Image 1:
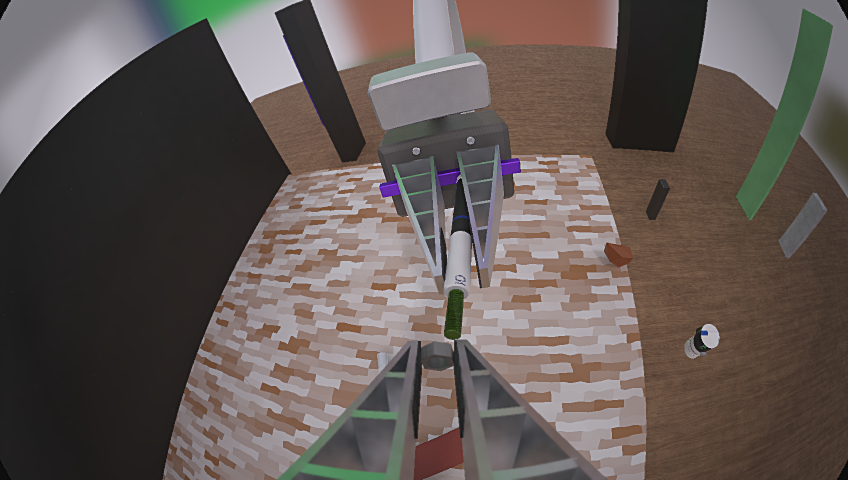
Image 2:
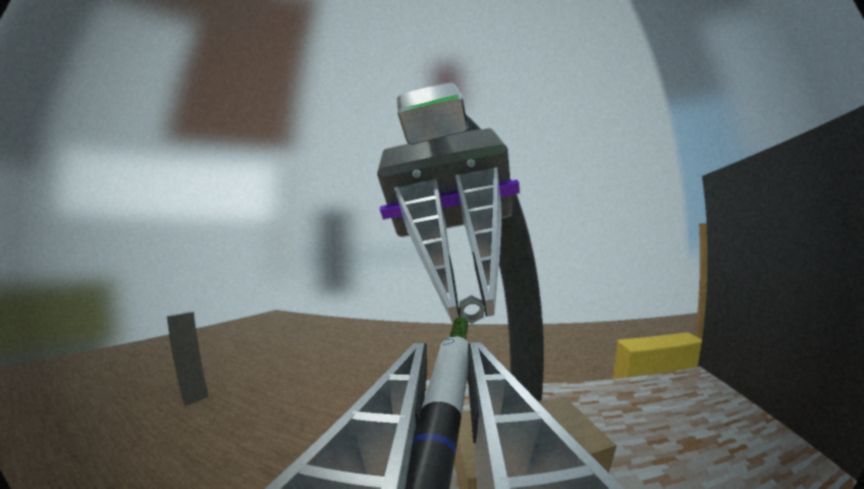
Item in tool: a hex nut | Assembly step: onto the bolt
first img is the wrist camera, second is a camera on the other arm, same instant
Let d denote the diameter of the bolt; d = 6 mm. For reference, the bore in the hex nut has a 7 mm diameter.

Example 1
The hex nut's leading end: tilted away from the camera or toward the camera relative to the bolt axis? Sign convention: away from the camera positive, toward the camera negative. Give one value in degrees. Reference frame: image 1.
3
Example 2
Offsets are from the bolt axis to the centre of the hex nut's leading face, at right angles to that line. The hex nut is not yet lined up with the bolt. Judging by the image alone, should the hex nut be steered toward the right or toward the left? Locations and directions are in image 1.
Toward the right
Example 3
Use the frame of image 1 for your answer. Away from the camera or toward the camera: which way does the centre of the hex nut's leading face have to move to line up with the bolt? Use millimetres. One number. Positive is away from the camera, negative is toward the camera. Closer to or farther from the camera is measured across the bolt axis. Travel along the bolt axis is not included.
0.8
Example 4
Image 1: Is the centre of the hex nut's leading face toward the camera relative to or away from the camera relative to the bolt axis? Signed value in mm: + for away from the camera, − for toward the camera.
-0.8
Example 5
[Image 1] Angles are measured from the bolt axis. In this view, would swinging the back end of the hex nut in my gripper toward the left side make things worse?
No
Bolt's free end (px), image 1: [452, 335]
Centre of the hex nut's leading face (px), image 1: [437, 349]
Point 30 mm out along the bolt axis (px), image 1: [442, 421]
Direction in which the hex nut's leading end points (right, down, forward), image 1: [0.01, -0.60, 0.80]
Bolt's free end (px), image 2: [460, 323]
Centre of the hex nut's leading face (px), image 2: [472, 312]
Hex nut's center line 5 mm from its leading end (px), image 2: [471, 307]
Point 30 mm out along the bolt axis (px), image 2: [466, 294]
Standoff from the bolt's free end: 6.5 mm
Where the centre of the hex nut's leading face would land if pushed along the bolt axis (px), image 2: [471, 319]
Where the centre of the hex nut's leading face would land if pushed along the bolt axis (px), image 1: [439, 333]
